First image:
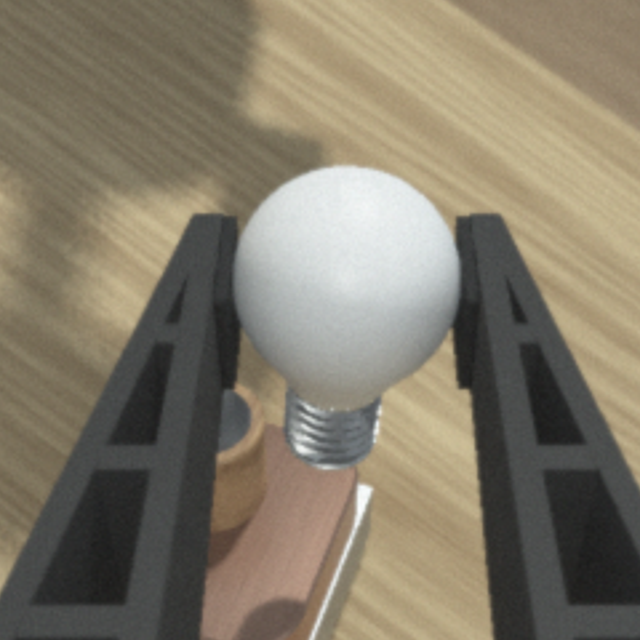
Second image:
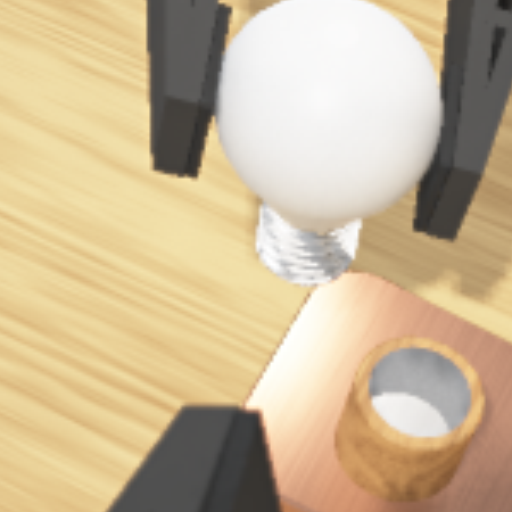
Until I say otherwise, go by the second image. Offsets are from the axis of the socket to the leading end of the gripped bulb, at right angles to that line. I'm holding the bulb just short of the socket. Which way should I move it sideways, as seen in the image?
Right.
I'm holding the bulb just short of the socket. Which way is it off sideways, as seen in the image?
Left.
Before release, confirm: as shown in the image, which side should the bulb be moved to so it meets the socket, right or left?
Right
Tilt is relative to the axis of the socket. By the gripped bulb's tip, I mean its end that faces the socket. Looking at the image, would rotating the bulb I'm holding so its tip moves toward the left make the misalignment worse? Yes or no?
No
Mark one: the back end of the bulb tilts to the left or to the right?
left
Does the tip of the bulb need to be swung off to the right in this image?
No.
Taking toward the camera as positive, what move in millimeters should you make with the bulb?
9.3 mm
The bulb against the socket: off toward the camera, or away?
away
